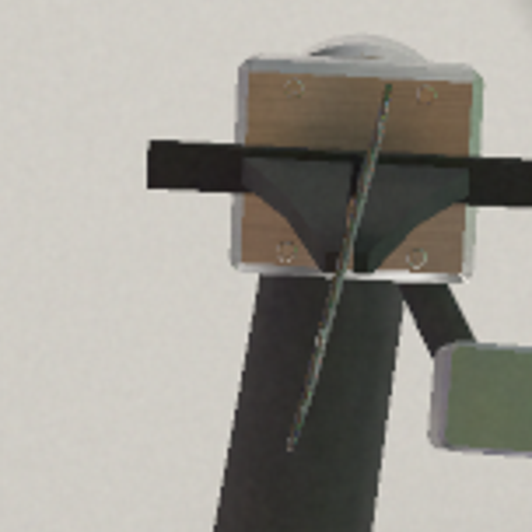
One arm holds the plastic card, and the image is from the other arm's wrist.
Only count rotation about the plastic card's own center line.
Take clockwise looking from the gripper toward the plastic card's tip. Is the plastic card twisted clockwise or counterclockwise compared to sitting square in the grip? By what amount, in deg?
12° counterclockwise
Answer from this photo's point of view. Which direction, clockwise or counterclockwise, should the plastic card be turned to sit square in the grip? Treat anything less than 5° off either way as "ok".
Counterclockwise
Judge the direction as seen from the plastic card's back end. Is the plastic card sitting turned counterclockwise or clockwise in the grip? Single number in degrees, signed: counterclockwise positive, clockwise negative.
12
